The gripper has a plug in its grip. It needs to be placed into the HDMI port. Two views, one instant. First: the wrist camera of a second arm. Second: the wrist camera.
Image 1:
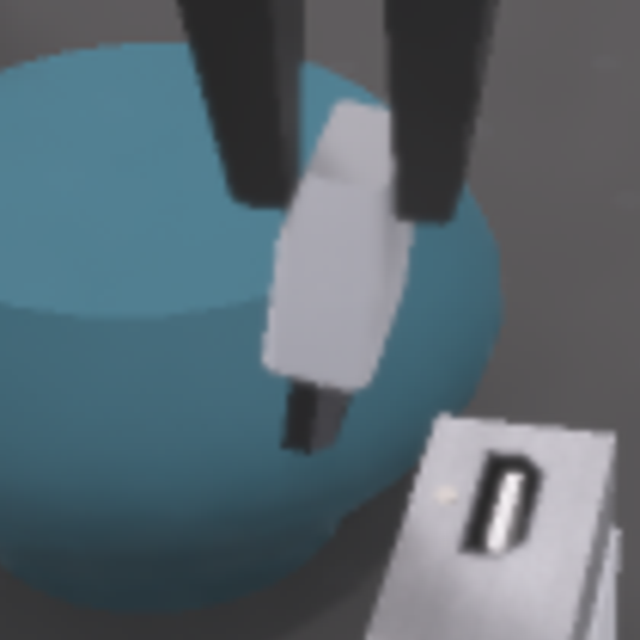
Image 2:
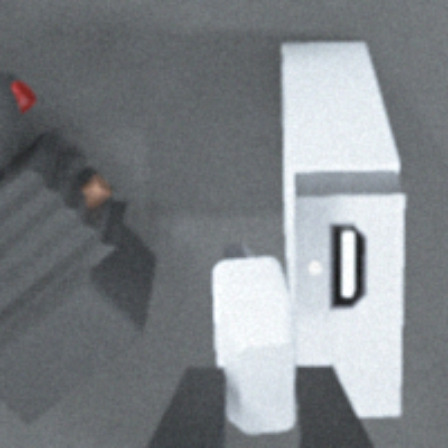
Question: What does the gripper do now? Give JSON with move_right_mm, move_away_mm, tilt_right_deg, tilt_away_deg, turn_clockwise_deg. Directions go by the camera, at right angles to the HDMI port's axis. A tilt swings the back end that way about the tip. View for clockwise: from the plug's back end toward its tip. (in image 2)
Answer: {"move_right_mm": 17.1, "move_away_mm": 2.0, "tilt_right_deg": -8, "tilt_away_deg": 0, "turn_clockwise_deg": 0}

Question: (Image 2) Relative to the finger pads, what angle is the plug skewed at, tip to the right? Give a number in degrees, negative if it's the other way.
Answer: -8
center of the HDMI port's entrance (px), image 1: x=504, y=504
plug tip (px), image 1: x=322, y=409
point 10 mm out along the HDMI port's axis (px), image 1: x=505, y=412
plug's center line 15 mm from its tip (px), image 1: x=342, y=272
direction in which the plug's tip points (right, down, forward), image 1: [-0.14, 0.88, 0.45]
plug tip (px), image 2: x=240, y=283
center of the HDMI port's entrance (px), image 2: x=348, y=266
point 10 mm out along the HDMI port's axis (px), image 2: x=353, y=298
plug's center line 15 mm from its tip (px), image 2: x=253, y=335
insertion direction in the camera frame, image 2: [0.01, -0.31, 0.95]
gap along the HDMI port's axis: 7 mm
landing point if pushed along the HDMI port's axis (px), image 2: x=241, y=261
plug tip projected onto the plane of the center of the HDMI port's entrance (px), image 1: x=323, y=474
